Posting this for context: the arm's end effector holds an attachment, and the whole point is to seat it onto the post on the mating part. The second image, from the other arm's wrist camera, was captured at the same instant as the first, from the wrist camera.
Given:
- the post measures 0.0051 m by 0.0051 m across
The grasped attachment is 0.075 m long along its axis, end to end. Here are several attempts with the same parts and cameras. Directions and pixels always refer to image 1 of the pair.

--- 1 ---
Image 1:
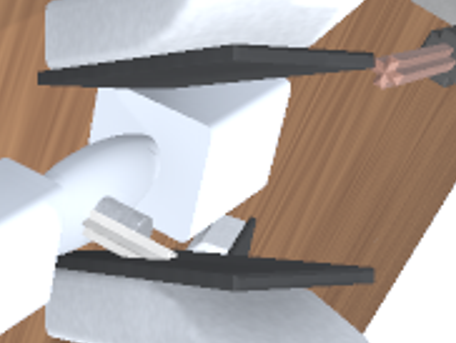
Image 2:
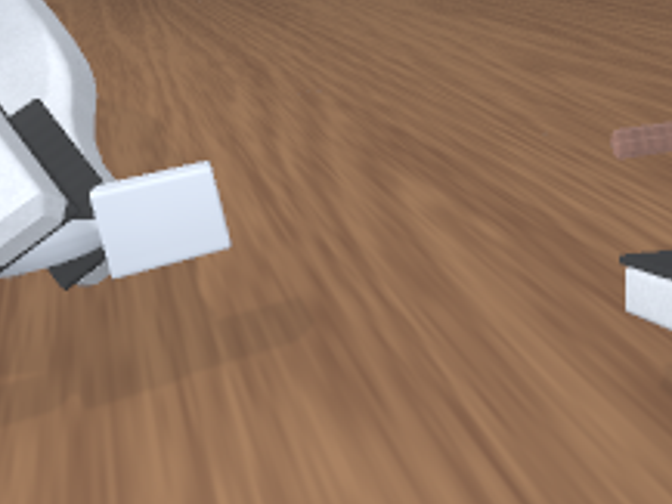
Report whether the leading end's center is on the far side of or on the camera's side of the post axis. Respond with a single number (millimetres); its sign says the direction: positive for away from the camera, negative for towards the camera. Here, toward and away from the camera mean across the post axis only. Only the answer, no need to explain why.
0.0
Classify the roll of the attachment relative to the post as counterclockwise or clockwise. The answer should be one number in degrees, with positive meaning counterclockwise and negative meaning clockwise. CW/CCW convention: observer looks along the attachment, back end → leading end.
11
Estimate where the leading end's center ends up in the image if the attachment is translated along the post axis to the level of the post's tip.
(384, 72)
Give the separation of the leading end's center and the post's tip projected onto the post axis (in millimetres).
66.4 mm

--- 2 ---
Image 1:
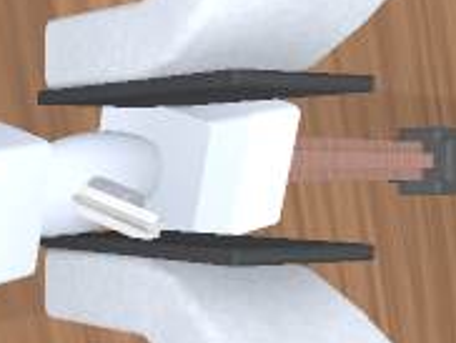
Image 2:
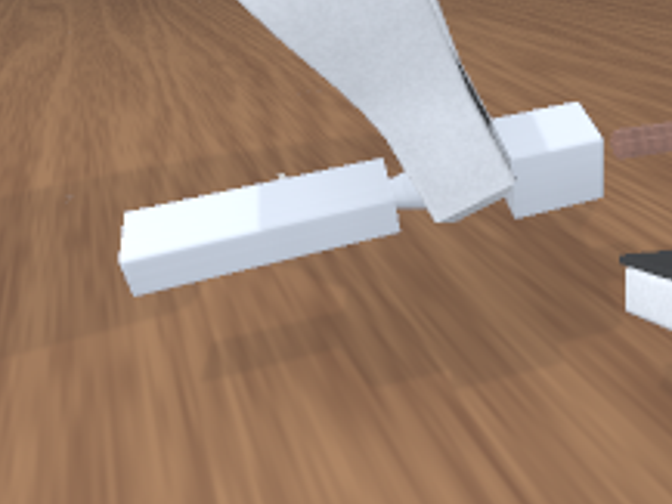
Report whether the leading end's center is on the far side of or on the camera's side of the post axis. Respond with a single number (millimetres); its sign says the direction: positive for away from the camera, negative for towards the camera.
0.4
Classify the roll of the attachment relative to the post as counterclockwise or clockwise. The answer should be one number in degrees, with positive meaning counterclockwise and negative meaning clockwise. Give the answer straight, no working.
-18
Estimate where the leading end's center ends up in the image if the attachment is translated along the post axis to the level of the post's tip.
(257, 149)
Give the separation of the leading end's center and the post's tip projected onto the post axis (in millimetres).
3.8 mm

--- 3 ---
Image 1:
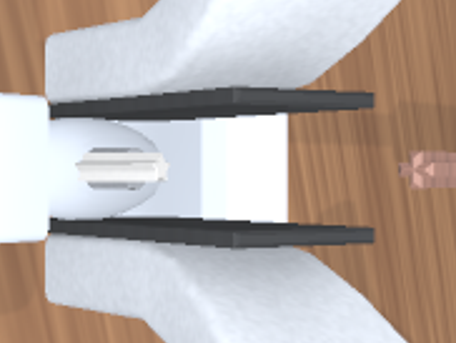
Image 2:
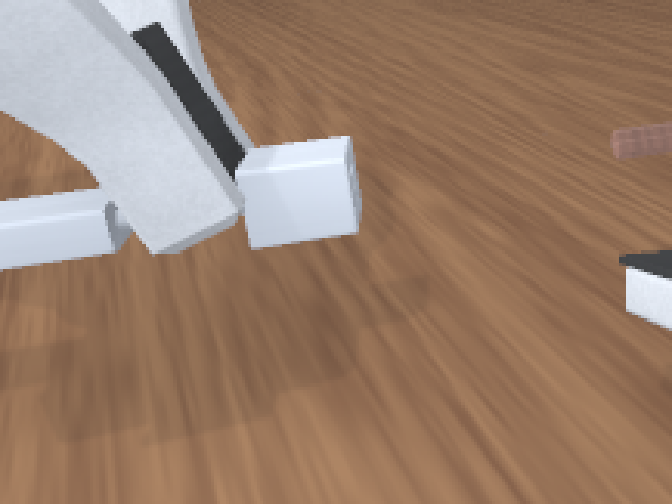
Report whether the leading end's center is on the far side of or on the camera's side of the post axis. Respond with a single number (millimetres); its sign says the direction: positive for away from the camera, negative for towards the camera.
0.0
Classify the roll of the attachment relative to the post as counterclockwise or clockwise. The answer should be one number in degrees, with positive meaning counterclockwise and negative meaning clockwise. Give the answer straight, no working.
0
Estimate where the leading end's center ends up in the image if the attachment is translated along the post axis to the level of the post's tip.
(413, 169)
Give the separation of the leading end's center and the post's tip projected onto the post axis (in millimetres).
45.2 mm

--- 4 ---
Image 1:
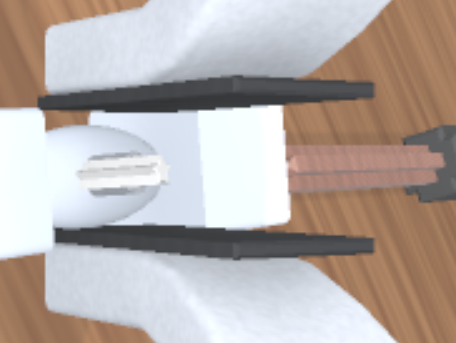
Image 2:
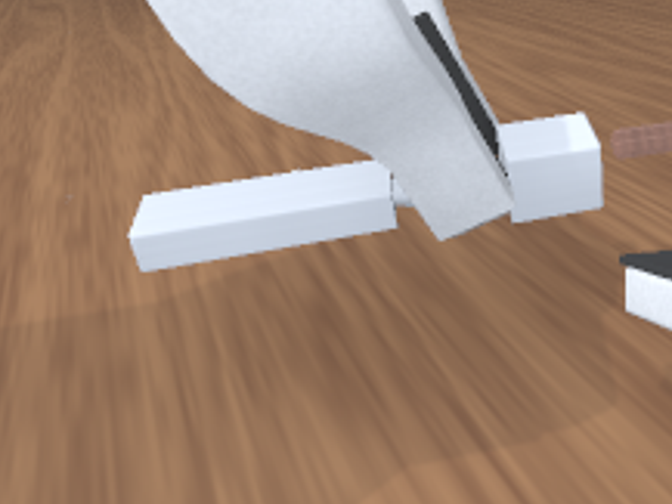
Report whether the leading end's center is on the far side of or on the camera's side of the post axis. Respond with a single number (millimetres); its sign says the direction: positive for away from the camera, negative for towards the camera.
3.0
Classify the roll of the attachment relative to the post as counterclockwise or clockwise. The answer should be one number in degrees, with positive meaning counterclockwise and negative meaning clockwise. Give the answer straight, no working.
-12
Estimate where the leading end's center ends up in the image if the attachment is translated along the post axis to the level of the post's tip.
(250, 163)
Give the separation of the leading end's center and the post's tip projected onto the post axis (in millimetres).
3.4 mm

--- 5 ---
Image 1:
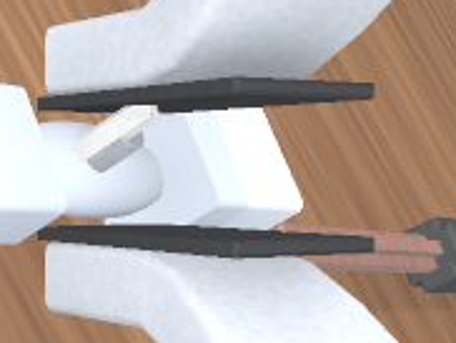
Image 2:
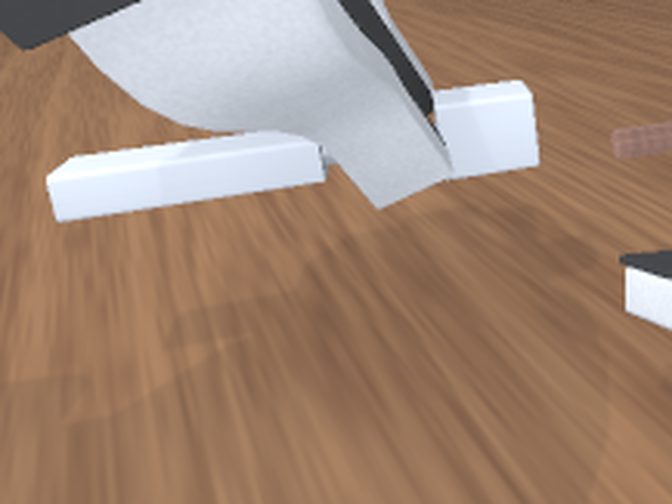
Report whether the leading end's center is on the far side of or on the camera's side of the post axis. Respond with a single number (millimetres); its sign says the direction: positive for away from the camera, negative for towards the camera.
-2.1
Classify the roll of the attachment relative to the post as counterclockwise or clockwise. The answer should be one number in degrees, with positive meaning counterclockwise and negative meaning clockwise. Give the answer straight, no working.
2
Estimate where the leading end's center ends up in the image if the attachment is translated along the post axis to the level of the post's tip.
(299, 189)
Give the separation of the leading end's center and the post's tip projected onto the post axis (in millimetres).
13.8 mm
